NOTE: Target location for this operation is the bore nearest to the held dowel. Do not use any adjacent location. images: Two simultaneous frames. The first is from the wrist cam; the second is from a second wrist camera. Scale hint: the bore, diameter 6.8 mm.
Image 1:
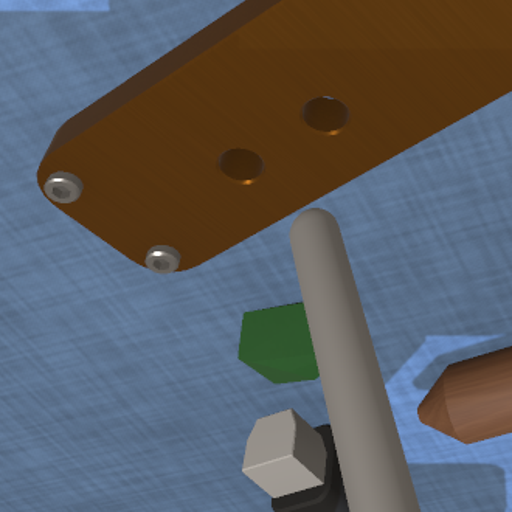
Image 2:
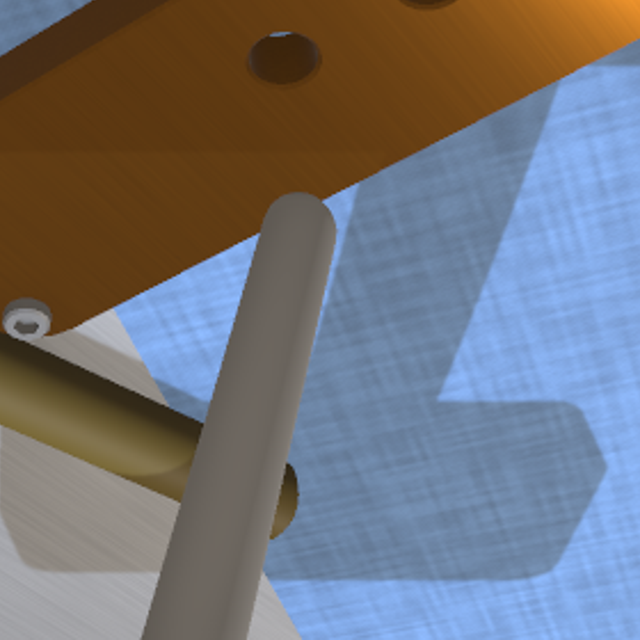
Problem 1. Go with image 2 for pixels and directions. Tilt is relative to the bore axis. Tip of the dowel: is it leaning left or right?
Right.
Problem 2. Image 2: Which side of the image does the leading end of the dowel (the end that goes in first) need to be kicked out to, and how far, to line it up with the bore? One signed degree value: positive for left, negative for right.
17°
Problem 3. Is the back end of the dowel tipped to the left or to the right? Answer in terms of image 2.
left
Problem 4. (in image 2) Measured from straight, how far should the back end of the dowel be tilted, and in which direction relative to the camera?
3°, away from the camera
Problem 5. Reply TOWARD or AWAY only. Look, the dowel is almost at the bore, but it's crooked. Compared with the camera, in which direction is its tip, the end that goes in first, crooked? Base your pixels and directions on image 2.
AWAY
